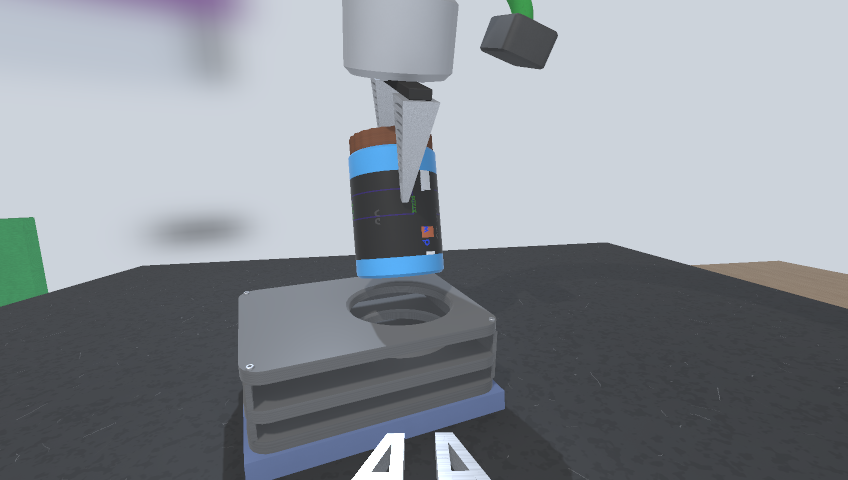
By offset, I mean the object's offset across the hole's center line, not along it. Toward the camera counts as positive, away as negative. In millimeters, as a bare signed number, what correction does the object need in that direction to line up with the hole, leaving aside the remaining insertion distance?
16.0

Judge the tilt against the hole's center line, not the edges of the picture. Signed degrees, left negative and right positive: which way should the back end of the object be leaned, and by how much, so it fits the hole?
+4°

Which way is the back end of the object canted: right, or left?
It's canted left.

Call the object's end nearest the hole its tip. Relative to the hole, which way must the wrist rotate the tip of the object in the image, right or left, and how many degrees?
Left, 4 degrees

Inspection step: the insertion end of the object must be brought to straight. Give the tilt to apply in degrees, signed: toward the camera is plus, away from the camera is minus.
-16°

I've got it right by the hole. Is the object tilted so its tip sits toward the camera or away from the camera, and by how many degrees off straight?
Tip toward the camera, 16°

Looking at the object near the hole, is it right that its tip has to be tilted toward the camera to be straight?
No
